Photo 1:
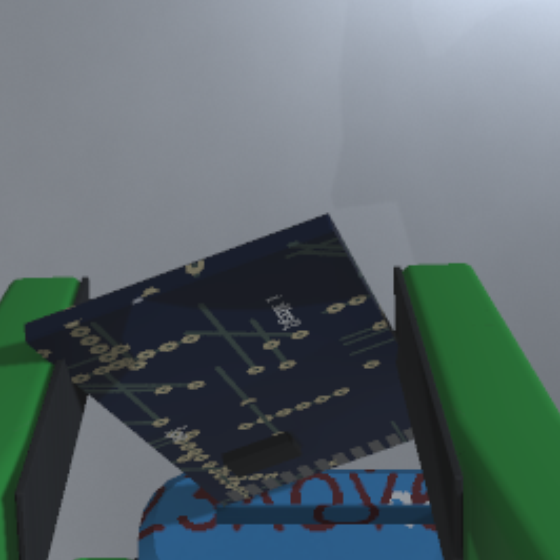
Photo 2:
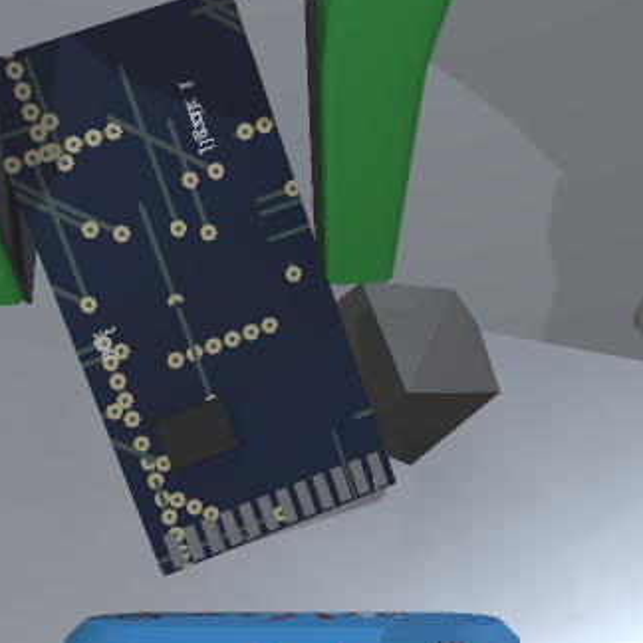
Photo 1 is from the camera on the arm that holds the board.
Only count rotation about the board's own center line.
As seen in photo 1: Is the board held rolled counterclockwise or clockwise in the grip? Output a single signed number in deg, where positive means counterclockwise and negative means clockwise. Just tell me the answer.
12
